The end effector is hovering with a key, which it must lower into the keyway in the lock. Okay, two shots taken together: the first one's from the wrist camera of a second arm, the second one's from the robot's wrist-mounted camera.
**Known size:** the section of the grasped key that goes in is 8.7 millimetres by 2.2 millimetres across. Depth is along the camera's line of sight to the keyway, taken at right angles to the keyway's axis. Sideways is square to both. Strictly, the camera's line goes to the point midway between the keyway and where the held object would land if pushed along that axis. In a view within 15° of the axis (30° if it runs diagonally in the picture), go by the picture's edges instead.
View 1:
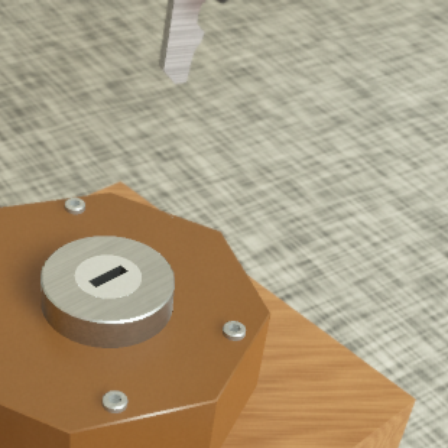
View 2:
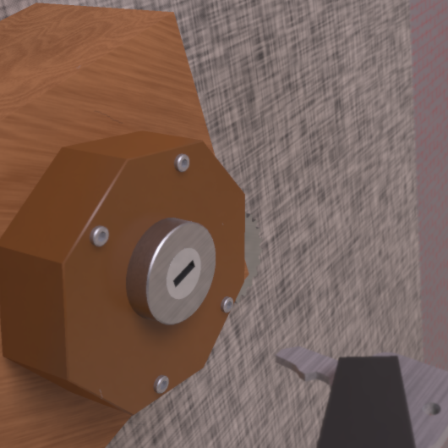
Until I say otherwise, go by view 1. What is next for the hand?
Tilt the key's back end 4° left and 3° to the near side, pivoting on its tip. Turn it 13° counterclockwise, as seen from its back end. Shift the key 11.9 mm left and 11.8 mm to the near side. Then guide it straight in.
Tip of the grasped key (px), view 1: (178,80)
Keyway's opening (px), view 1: (108,276)
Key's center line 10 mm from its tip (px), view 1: (185,32)
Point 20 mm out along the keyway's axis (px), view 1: (111,202)
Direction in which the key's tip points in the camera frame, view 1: [-0.17, 0.74, 0.65]
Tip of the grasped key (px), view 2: (279,355)
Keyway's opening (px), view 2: (184,273)
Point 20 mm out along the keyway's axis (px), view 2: (241,288)
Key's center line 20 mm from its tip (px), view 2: (348,382)
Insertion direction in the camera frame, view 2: [-0.90, -0.13, 0.42]
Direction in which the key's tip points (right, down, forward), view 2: [-0.86, -0.16, 0.49]
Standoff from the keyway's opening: 42.3 mm
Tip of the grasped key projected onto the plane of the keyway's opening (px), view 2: (146,315)
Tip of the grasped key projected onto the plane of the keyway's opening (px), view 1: (163,246)
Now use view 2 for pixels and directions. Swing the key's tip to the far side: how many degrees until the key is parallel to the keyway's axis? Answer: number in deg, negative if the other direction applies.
-3
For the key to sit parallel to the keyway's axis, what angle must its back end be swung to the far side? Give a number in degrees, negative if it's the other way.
3
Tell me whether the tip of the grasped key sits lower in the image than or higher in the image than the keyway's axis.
Lower
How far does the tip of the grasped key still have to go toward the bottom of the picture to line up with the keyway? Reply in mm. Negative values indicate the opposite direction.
-13.6
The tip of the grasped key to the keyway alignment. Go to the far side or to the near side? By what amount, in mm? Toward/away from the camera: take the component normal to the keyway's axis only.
9.7 mm to the far side
